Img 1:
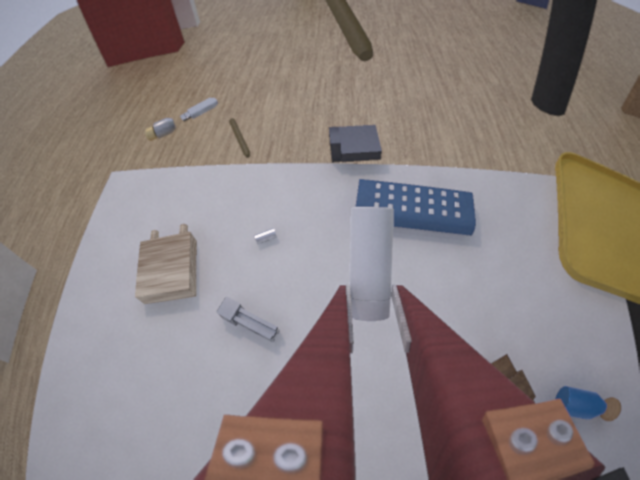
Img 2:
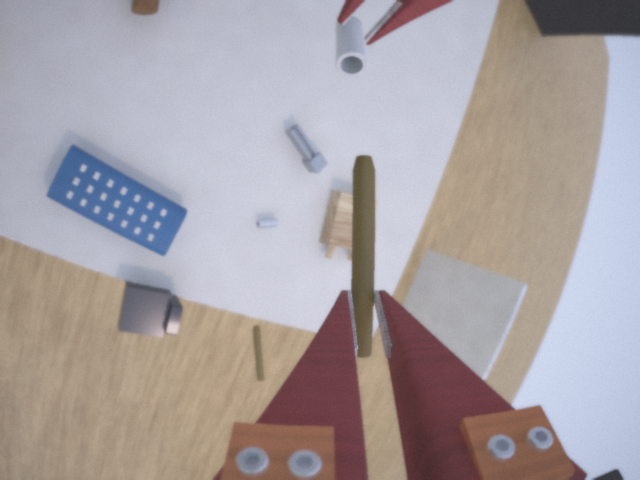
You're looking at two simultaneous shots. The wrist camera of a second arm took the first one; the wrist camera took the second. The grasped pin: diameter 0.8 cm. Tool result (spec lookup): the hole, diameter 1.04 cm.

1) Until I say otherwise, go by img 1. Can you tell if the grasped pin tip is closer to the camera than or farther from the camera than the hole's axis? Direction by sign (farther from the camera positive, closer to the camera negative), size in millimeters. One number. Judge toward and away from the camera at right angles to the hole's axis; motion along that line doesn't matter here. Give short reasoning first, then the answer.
Img 1: leading end at [366, 56], hole at [372, 208]
Img 2: leading end at [363, 157], hole at [351, 65]
Let g be the gap along the axis, d the offset away from img 1's camera, and s the offset to the right in img 1
s ≈ -1.7 mm
In img 1 it looks 56.4 mm out along the axis: 1.0 g - 0.05 d = 56.4
In img 2 it looks 2.7 mm across the axis (right is positive): -0.8 d - 0.6 s = 2.7
Solving: g = 56.3 mm, d = -2.1 mm
Answer: -2.1
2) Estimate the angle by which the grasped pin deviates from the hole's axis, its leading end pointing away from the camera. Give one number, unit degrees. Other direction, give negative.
-18
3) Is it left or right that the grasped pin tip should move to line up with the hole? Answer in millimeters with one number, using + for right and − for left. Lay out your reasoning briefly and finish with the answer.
Leading end at [366, 56], hole at [372, 208]
Gap along the axis ≈ 56.4 mm
Pushed straight in, it lands at [367, 207]
Its miss has a component of 5.1 px left
Scale that way ≈ 2.91 px/mm
Offset = 5.1 / 2.91 = 1.8 mm
Answer: 1.8
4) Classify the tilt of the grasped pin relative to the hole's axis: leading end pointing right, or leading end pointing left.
right
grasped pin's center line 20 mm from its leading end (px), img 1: [349, 24]
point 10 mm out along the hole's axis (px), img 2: [352, 77]
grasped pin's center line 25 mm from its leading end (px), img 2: [363, 227]
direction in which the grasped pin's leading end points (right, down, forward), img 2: [0.02, -1.00, 0.01]
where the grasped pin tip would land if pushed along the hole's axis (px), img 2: [357, 65]
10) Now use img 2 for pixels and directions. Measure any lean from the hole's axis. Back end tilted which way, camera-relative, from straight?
Away from the camera.
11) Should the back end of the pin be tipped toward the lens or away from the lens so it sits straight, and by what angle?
Toward the lens, 25°
